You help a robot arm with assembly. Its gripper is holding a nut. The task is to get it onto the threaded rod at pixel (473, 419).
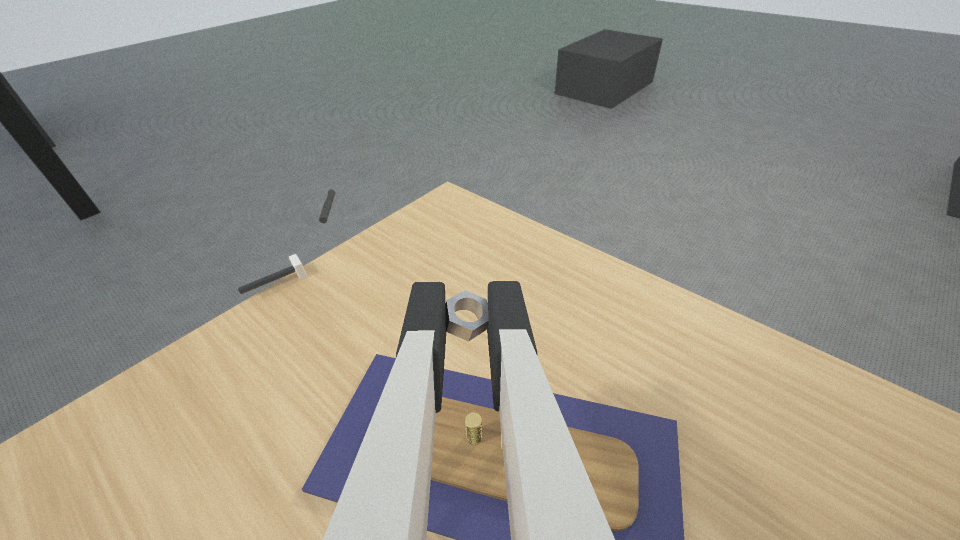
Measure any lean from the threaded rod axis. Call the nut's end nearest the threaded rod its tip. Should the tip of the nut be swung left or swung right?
It should be swung right.
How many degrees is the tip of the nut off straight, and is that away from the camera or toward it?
9°, away from the camera
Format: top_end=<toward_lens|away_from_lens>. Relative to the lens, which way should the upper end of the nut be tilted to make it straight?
top_end=away_from_lens
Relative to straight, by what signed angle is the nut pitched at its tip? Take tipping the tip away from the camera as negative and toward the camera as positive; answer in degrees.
-9°
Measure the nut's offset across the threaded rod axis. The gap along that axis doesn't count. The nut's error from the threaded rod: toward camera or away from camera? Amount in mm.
Toward camera, 9.0 mm.
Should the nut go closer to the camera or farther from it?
Farther
